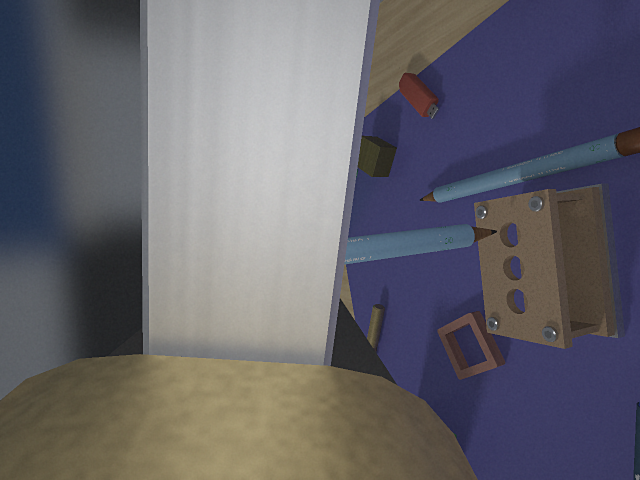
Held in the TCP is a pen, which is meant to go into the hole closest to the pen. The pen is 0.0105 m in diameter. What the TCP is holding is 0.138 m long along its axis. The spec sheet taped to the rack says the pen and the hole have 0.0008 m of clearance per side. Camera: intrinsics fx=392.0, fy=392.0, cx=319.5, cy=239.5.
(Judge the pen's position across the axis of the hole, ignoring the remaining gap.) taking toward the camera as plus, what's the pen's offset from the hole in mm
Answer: -1.3 mm
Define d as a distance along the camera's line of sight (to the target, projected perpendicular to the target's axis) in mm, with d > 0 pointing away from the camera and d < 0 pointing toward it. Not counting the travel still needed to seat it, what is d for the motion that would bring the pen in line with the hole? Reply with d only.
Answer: -1.3
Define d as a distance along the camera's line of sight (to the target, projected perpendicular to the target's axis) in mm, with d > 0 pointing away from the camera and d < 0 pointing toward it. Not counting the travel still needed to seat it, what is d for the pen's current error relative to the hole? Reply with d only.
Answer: 1.3
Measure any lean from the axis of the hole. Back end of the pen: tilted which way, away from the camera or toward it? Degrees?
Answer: Away from the camera, 2°
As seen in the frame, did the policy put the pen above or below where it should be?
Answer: Above
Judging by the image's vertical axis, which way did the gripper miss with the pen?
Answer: Up
